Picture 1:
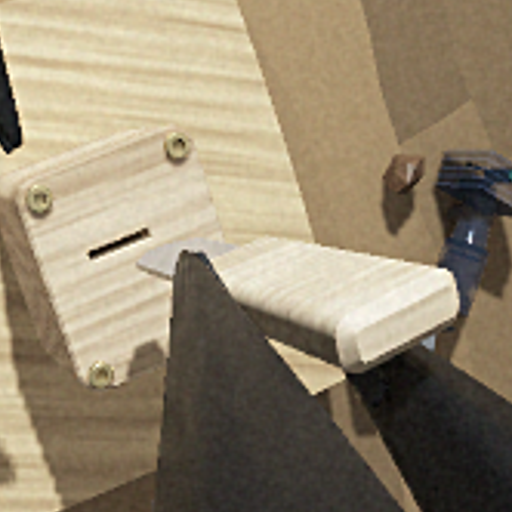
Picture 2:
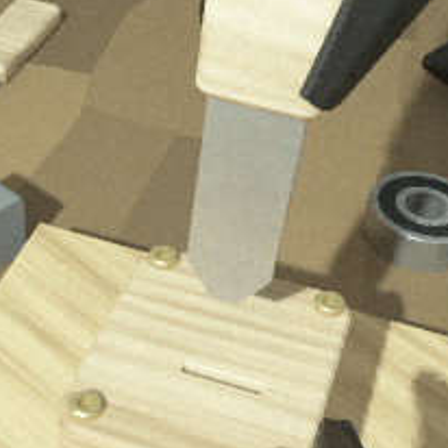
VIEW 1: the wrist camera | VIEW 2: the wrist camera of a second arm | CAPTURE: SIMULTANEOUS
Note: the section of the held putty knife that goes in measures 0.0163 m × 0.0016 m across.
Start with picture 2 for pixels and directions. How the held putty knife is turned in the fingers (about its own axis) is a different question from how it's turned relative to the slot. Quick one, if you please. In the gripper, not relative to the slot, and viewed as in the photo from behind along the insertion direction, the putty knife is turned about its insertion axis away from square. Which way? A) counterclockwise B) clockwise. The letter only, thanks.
A

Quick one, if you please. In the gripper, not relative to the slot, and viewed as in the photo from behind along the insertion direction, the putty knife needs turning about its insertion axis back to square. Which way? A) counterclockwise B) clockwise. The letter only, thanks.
B

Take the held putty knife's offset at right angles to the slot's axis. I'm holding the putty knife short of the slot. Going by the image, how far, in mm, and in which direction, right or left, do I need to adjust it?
2.6 mm, right

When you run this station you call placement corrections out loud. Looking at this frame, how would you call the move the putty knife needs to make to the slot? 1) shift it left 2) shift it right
2

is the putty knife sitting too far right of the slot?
no
